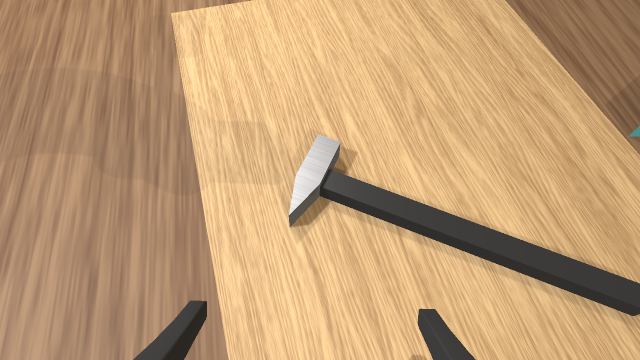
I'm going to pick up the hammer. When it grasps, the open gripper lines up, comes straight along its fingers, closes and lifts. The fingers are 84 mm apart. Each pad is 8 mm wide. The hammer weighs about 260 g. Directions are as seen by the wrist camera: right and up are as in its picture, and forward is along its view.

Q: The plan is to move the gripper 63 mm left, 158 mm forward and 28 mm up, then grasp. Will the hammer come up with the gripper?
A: No

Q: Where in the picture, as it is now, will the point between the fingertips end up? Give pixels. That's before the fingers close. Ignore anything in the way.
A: (236, 211)

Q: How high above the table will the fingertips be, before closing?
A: 12 mm
